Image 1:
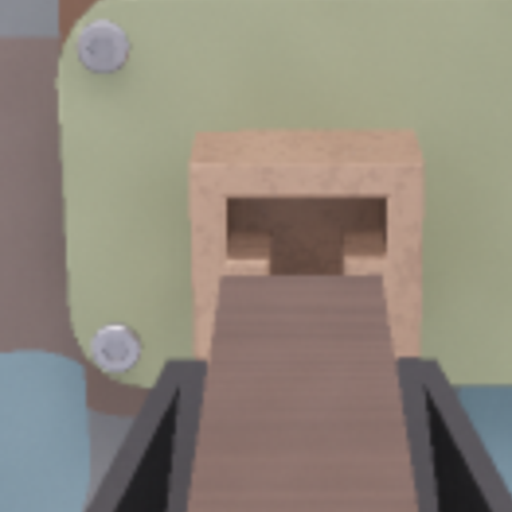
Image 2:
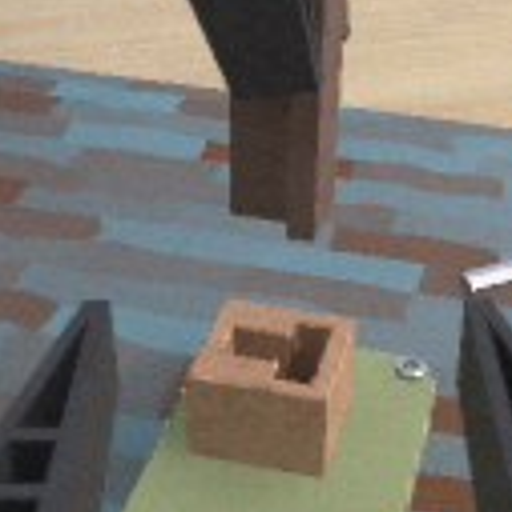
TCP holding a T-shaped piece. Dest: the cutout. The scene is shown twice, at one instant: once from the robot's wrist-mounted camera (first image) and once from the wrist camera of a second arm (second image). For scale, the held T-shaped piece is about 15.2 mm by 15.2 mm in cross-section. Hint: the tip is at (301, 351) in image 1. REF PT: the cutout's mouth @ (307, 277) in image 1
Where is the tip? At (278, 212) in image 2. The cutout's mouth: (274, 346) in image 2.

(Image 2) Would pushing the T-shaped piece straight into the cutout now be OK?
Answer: Yes. It's lined up and straight, so guide it straight in.
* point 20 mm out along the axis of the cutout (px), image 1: (308, 330)
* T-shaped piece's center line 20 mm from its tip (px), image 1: (302, 421)
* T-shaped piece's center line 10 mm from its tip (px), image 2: (280, 157)
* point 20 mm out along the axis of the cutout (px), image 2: (276, 250)
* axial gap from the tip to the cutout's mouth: 27 mm
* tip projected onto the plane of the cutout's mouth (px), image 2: (275, 343)
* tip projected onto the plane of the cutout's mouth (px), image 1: (300, 277)
